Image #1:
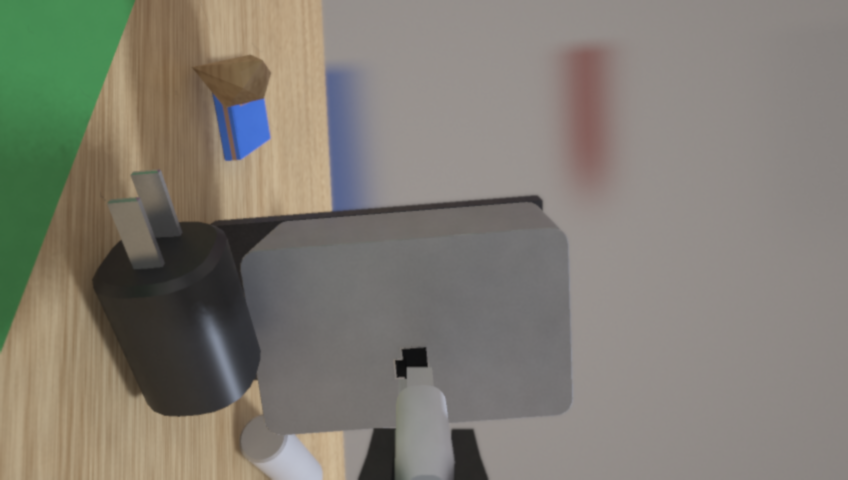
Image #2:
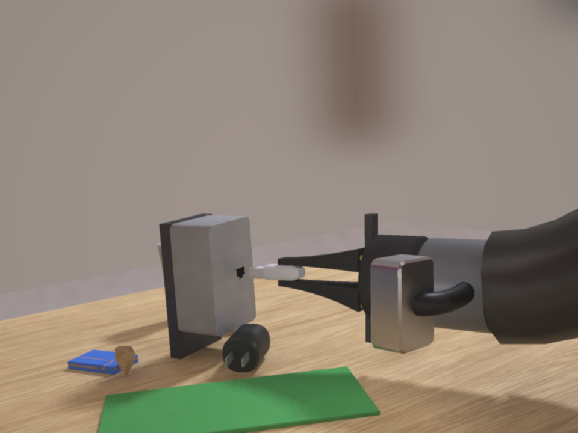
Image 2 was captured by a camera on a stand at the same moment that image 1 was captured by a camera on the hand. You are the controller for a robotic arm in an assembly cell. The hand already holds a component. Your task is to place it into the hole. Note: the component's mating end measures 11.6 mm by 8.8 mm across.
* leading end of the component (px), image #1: (419, 387)
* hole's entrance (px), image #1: (415, 367)
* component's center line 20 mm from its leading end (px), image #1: (421, 426)
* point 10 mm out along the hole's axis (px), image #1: (415, 383)
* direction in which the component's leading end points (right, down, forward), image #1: [-0.03, -0.23, 0.97]
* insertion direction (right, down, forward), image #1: [0.00, -0.23, 0.97]
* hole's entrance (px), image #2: (240, 271)
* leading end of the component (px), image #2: (252, 271)
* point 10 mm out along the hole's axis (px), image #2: (250, 272)
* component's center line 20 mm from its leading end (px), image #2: (273, 271)
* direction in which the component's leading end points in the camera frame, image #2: [-0.85, 0.01, 0.52]
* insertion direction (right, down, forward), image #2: [-0.85, -0.02, 0.52]
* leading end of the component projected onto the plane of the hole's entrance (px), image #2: (240, 270)
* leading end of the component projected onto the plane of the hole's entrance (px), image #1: (419, 367)
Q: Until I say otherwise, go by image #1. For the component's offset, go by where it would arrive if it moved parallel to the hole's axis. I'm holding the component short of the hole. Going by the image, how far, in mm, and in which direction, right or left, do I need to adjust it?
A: 1.1 mm, left
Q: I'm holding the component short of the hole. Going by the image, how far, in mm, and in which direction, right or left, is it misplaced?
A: 1.1 mm, right
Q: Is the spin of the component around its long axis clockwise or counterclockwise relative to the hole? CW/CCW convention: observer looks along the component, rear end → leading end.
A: clockwise
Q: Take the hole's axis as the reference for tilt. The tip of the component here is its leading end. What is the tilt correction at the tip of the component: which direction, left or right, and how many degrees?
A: Right, 2°
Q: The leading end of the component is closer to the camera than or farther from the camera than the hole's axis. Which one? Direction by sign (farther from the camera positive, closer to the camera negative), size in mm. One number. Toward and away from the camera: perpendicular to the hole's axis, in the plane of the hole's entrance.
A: -0.2
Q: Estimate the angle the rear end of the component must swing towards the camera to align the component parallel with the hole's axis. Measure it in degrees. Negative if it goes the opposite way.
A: 0
